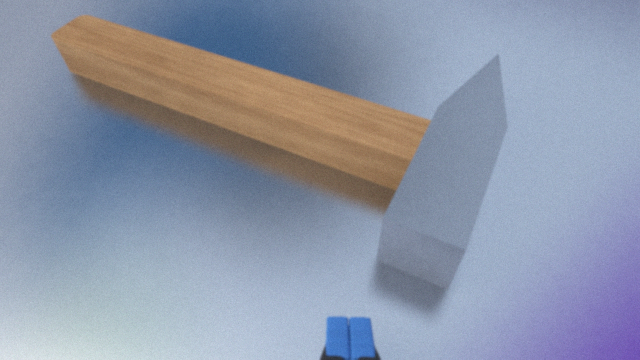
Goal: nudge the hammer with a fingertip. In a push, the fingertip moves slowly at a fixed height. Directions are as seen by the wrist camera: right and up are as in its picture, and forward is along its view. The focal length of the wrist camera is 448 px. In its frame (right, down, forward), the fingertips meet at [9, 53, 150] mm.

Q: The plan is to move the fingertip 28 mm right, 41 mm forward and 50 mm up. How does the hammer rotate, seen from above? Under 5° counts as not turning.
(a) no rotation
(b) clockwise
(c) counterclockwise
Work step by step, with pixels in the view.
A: The push goes from [348, 337] to [408, 185].
In the view, it goes mostly up.
The center of mass is at [422, 159].
The push's line passes through the center of mass.
Pushing up, through the center of mass, slides it with almost no turn.
Answer: a
